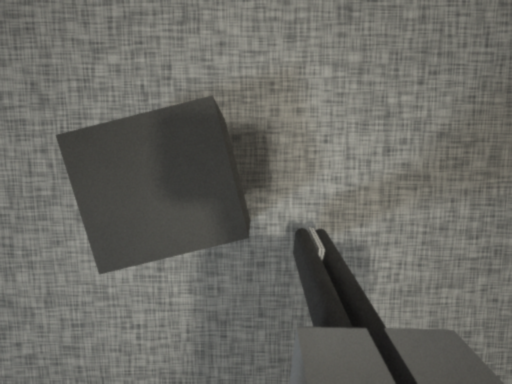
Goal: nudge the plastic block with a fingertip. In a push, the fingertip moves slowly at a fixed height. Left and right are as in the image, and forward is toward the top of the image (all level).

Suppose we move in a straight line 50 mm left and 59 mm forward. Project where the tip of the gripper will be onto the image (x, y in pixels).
(215, 133)

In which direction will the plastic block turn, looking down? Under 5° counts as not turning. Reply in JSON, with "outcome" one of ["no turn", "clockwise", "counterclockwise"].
{"outcome": "counterclockwise"}

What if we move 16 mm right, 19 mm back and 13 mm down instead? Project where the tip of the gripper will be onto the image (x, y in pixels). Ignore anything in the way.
(329, 266)
